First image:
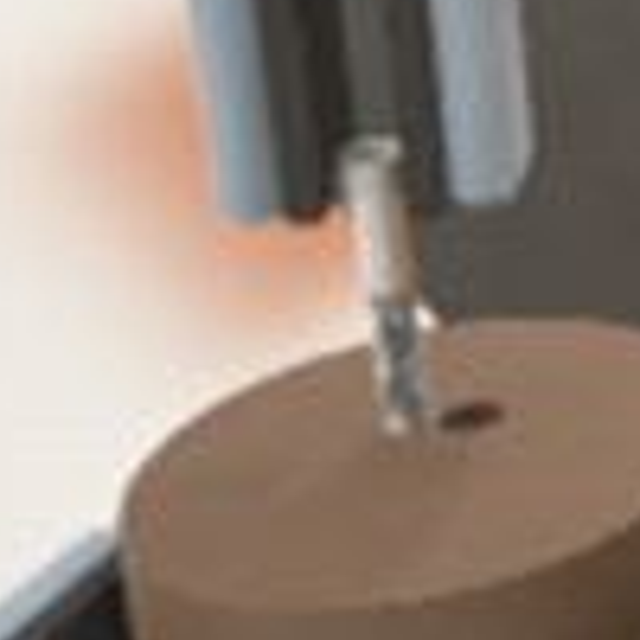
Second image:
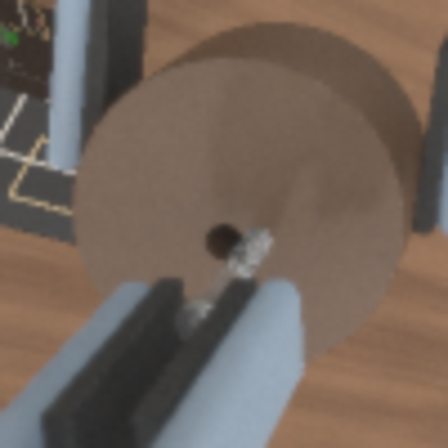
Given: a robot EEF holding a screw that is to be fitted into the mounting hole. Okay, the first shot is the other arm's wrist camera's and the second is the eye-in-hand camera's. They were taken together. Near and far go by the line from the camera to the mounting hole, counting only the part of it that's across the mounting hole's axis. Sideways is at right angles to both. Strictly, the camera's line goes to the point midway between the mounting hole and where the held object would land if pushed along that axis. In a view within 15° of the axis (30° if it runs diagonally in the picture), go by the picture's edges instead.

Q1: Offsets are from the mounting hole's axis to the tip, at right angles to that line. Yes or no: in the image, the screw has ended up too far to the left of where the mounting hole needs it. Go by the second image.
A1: No
